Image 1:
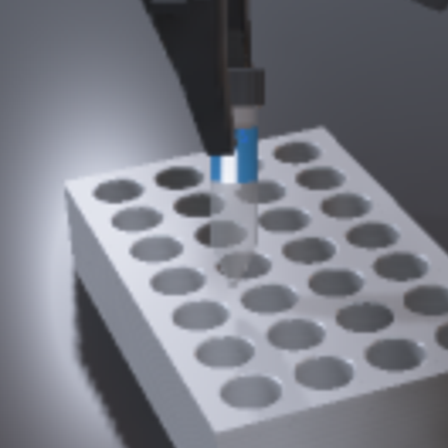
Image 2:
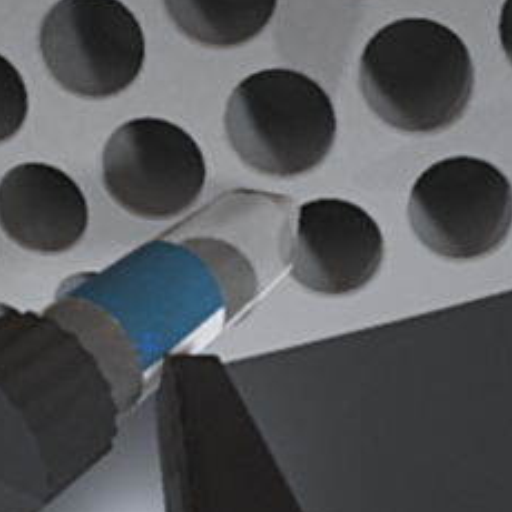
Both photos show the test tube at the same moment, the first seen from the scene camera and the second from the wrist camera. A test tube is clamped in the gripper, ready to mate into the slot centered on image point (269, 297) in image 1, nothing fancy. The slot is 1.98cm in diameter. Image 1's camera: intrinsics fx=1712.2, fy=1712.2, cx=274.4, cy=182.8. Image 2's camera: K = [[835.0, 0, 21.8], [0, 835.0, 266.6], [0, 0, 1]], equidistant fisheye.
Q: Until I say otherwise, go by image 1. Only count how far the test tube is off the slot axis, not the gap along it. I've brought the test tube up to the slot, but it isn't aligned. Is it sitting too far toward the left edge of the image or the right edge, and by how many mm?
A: The left edge, 12 mm
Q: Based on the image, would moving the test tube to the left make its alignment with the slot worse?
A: Yes
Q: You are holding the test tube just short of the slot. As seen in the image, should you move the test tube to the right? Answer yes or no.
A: Yes
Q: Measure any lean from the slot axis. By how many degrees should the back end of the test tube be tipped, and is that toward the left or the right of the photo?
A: 4°, toward the left.
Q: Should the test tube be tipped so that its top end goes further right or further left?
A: left
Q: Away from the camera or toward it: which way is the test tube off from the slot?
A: toward
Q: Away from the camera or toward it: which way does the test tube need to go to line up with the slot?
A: away
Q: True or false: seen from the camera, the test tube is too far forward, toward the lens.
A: True
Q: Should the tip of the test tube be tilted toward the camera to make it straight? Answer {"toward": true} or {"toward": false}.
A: {"toward": false}
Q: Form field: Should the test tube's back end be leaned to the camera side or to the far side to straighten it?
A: The back end should be leaned 19° to the camera side.
